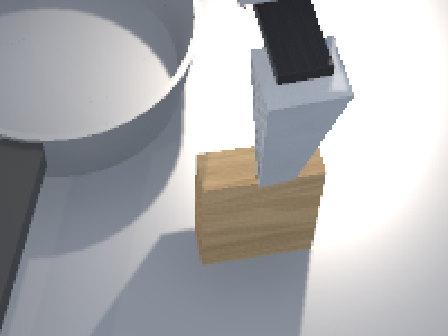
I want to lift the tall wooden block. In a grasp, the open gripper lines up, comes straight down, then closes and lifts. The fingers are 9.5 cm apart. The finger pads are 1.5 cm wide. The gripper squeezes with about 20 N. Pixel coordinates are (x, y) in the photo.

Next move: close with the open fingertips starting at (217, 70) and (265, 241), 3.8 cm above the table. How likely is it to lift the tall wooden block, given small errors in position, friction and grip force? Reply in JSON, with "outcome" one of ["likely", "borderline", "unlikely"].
{"outcome": "likely"}
